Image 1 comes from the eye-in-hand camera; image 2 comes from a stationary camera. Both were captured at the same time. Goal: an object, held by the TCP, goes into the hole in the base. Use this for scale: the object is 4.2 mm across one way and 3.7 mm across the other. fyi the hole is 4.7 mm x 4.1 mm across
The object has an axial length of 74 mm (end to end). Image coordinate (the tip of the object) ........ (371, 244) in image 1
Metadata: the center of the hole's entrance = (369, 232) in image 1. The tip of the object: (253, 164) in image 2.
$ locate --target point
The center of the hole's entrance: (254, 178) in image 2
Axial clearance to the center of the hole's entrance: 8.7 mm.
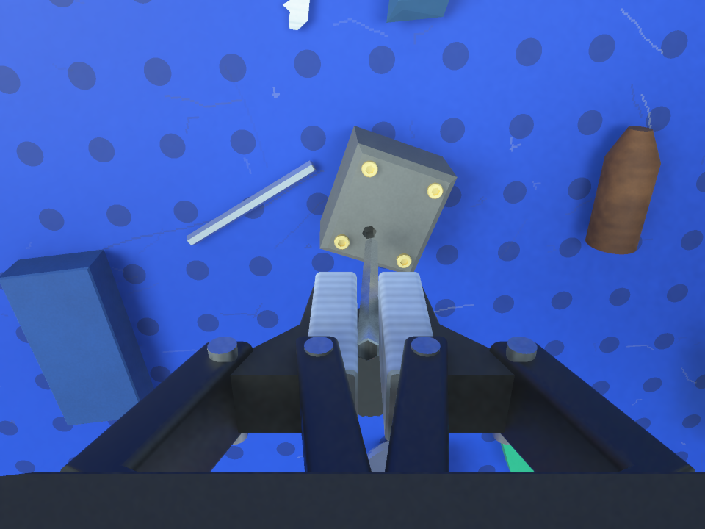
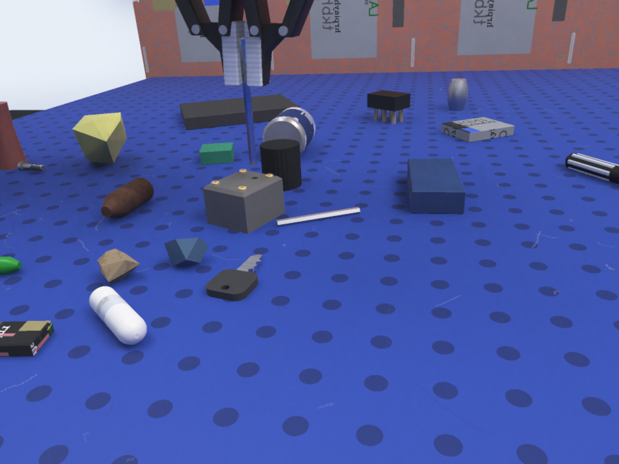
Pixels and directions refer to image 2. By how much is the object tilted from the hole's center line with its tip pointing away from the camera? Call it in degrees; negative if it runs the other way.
13

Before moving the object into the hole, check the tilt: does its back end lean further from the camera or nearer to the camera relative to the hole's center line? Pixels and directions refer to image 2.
Nearer

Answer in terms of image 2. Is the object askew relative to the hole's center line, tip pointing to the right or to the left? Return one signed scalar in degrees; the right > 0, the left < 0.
-1

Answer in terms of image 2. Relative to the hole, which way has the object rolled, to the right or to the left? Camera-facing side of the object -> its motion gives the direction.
Right
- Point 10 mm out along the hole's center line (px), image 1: (371, 246)
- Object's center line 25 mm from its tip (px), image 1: (370, 268)
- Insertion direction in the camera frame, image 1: [-0.05, -0.46, 0.89]
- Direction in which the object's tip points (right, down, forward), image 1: [0.04, -0.27, 0.96]
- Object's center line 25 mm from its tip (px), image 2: (249, 125)
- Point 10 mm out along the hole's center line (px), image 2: (252, 162)
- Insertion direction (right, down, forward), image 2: [0.05, 0.91, 0.42]
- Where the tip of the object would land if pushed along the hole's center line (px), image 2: (254, 177)
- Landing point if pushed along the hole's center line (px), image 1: (369, 232)

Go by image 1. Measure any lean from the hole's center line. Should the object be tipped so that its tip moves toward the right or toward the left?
Its tip should move toward the left.

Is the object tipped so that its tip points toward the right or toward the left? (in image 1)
Its tip points toward the right.
